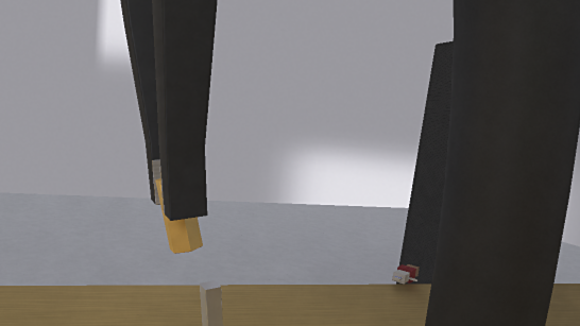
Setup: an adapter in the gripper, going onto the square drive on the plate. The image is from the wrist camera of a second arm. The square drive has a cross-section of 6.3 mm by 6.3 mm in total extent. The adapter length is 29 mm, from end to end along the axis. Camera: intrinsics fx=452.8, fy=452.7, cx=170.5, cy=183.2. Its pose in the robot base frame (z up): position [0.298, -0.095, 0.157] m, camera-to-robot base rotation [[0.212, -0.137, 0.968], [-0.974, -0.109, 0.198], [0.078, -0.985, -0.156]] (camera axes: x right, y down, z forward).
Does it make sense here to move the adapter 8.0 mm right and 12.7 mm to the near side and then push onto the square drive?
Not yet. Swing the adapter's back end 7° right and 5° to the near side, pivoting on its leading end. Twist it 3° counterclockwise, as seen from its back end. Then make that move, and slide it straight on.

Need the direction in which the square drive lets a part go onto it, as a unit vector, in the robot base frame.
[0.08, -0.14, -0.99]

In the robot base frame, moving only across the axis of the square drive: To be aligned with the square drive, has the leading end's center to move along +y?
no

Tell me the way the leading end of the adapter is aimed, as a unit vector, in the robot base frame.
[0.02, -0.28, -0.96]
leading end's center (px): [186, 248]
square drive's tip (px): [210, 285]
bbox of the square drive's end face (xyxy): [199, 280, 221, 290]
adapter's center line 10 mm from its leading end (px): [181, 223]
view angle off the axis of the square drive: 65°
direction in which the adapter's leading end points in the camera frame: [0.20, 0.97, 0.11]

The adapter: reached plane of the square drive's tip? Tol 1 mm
no
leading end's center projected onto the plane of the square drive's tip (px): [188, 272]
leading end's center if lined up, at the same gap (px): [208, 258]
